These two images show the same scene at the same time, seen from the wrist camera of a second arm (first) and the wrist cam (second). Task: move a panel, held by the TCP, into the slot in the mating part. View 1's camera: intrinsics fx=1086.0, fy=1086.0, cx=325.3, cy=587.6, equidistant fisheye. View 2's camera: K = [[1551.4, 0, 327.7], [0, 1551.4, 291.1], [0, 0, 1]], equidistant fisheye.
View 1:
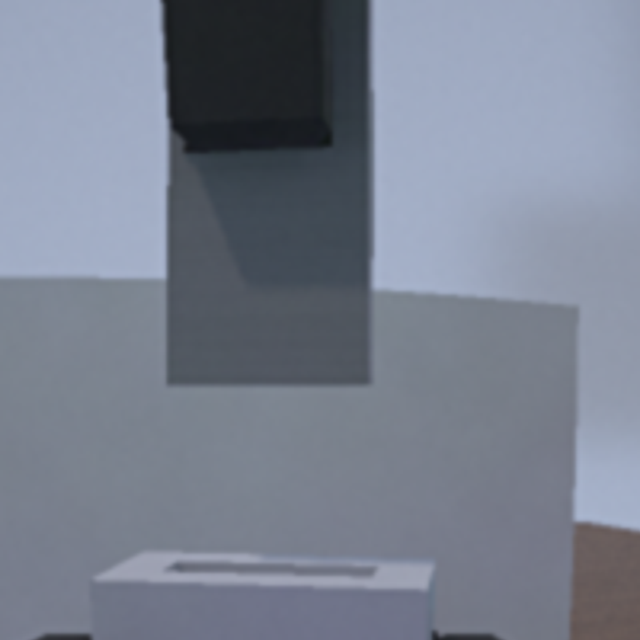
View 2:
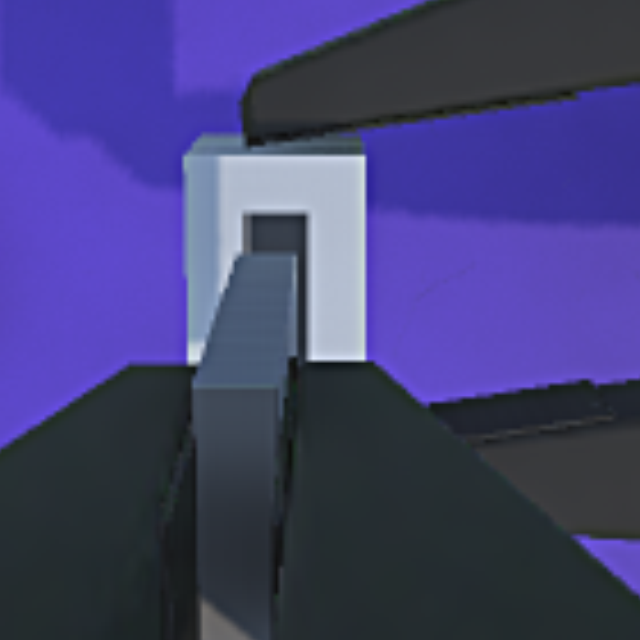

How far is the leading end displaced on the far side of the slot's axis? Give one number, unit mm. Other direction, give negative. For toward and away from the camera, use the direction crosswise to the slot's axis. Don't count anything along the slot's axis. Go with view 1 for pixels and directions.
0.0
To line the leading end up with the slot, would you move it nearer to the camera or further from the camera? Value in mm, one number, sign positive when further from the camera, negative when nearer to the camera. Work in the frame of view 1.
0.0
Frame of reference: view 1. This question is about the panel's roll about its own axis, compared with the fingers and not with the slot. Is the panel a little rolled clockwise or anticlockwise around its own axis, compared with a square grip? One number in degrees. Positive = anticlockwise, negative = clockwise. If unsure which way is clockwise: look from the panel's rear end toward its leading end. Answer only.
0.0
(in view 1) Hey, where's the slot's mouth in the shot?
[271, 568]
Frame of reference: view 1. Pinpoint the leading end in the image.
[270, 385]
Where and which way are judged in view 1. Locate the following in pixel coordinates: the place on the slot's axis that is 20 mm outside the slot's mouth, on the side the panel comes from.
[270, 398]
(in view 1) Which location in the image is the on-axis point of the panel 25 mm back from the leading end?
[271, 172]
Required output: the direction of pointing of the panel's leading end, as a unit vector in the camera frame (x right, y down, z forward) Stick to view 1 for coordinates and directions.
[0.00, 0.98, 0.19]
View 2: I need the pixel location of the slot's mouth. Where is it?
[275, 318]
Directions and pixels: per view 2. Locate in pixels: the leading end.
[268, 364]
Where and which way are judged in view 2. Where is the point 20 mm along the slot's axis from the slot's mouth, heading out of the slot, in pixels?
[268, 360]
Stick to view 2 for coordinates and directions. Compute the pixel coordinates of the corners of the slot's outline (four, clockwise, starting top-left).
[241, 212], [307, 211], [309, 420], [244, 421]
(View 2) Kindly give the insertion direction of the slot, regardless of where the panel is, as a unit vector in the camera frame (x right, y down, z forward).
[0.00, -0.20, 0.98]
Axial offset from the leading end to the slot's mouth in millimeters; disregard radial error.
21.5 mm
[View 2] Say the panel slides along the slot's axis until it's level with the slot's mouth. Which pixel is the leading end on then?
[275, 318]
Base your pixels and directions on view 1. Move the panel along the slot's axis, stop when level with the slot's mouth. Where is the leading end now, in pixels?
[271, 568]
